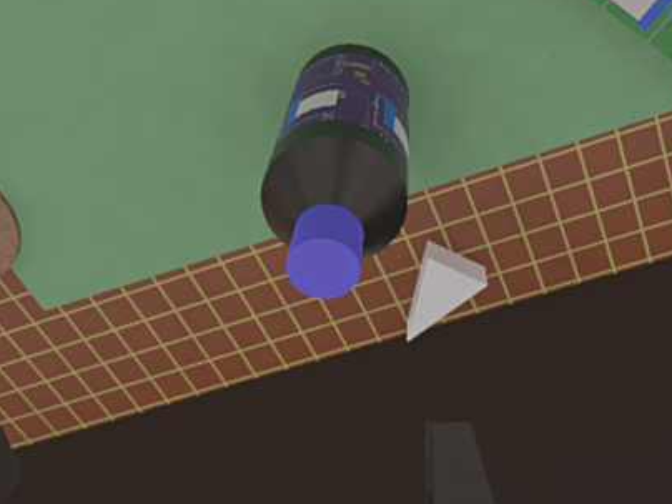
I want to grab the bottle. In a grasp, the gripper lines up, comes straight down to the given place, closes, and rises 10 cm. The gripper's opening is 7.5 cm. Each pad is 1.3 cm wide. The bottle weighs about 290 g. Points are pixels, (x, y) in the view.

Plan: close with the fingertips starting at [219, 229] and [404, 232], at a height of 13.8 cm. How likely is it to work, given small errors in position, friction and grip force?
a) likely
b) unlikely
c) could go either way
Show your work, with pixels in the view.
Way in: clear.
The fingers overlap it by 2.6 cm from their tips.
Width at the pads: 2.8 cm
Once gripped, the pads press on it head-on.
Weight: about 290 g
Center of mass: [342, 153], 0.1 cm horizontally from the middle of where it's gripped
The pads can hold that.
Answer: a
